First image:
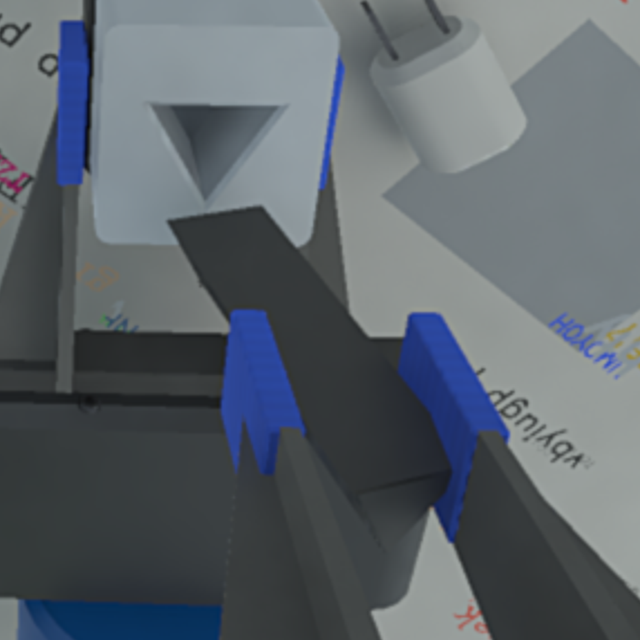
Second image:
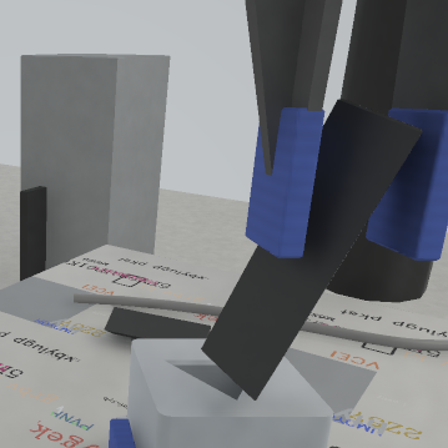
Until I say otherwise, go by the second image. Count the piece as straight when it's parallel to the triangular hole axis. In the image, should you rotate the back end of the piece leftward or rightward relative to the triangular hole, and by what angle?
Leftward, 20°
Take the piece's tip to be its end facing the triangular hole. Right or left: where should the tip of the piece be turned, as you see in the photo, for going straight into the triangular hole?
right
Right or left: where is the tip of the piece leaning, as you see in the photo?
left
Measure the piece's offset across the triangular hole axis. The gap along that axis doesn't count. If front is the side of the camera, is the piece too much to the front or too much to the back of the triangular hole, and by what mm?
Too much to the front, 13.7 mm.
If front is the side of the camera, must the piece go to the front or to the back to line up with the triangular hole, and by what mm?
To the back, 13.7 mm.
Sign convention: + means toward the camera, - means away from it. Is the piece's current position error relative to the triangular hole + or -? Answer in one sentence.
The error is +.
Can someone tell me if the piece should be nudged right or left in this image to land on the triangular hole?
It should be nudged left.
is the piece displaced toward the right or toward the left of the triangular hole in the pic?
toward the right
